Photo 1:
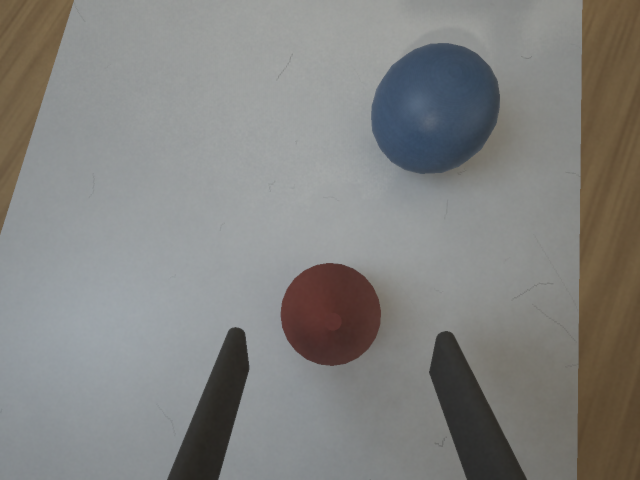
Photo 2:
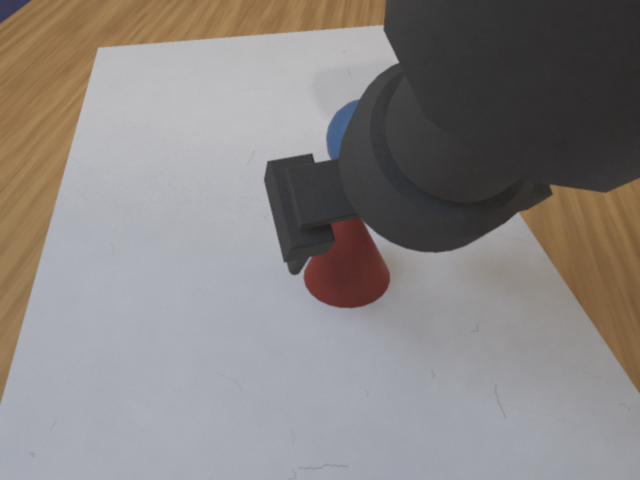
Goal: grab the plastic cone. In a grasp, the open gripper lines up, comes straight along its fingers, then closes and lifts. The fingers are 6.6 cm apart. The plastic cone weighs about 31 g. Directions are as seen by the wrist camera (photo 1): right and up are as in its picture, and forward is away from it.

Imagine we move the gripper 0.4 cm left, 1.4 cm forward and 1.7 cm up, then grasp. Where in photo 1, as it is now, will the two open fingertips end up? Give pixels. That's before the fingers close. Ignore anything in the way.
[244, 296] and [408, 299]

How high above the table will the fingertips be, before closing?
2.5 cm

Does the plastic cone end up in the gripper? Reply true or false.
true

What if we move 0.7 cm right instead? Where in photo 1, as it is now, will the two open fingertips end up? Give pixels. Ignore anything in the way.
[266, 349] and [450, 353]

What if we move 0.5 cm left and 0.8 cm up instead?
[233, 328] and [416, 331]

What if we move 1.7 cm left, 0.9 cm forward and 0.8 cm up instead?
[209, 320] and [378, 323]
